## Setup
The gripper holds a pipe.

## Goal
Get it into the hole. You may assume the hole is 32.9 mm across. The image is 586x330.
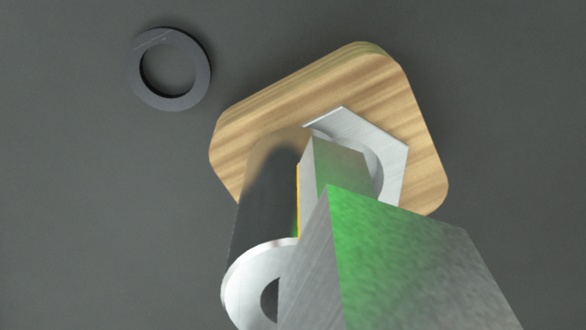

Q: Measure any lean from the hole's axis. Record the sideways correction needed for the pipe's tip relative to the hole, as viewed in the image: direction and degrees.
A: Left, 3°

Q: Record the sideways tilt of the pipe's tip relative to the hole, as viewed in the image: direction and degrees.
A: Right, 3°

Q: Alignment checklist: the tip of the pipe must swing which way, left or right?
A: left

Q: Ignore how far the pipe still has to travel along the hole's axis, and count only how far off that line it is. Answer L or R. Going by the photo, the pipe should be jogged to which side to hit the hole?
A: R

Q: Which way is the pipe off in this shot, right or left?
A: It's off to the left.

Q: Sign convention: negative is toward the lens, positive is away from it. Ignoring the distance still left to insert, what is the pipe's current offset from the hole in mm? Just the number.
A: -8

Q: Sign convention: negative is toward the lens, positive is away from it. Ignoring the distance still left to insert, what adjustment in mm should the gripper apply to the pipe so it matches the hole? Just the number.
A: 8

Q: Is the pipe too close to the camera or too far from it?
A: Too close
